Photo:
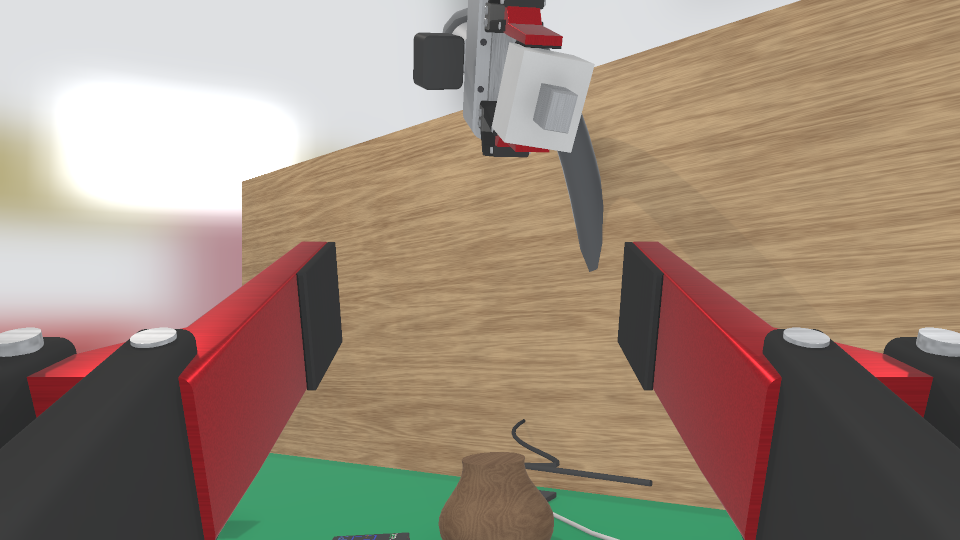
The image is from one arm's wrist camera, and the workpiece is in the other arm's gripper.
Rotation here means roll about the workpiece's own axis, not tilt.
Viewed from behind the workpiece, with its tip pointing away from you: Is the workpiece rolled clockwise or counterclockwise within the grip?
counterclockwise
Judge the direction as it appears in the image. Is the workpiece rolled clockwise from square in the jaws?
yes
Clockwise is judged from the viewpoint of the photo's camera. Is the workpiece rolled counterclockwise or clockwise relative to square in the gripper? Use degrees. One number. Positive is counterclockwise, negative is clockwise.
-8
